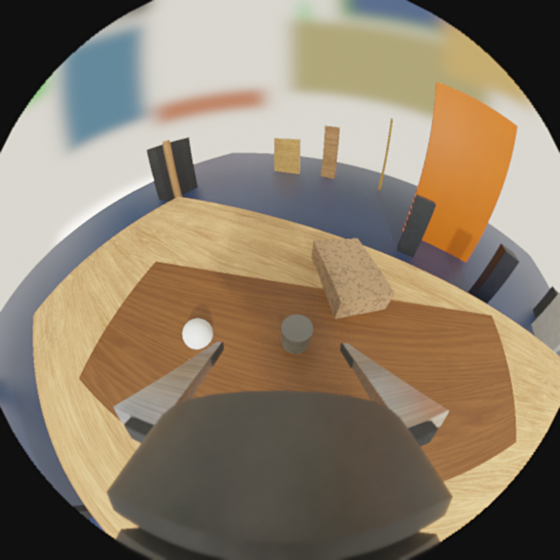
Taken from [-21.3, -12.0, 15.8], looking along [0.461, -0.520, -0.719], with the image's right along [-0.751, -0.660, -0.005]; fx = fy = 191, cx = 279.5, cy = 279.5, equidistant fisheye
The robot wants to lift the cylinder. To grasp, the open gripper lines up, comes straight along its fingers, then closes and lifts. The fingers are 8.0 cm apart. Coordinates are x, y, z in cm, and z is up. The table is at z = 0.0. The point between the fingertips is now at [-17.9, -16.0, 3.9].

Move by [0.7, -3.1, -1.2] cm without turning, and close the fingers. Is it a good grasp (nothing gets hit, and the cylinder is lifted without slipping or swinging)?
No.

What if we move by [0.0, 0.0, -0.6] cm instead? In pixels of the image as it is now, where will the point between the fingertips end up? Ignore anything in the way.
[282, 351]

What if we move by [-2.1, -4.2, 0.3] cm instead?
[341, 321]

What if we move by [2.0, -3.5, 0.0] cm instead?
[292, 301]

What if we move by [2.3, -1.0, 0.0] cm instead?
[267, 319]

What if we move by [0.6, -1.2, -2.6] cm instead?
[285, 346]

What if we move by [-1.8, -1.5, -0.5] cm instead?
[315, 350]

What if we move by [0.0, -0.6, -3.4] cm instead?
[286, 359]
